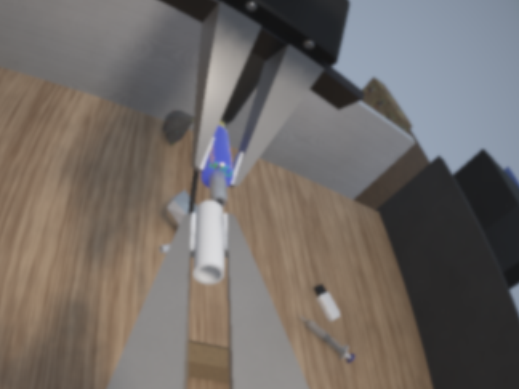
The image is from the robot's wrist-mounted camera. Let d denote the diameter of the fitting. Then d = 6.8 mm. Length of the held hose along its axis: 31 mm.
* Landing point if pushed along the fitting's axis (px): (209, 202)
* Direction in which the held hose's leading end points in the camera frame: [-0.01, -0.68, 0.73]
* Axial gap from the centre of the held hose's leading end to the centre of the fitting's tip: 4.8 mm
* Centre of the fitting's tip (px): (219, 202)
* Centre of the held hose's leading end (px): (209, 210)

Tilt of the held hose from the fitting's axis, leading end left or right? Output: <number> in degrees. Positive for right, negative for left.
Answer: +1.8

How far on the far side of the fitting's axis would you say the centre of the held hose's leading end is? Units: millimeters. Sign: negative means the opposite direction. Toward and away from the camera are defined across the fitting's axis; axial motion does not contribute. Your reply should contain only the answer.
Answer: -0.3
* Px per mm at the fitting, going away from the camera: 2.1
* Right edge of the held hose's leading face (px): (222, 210)
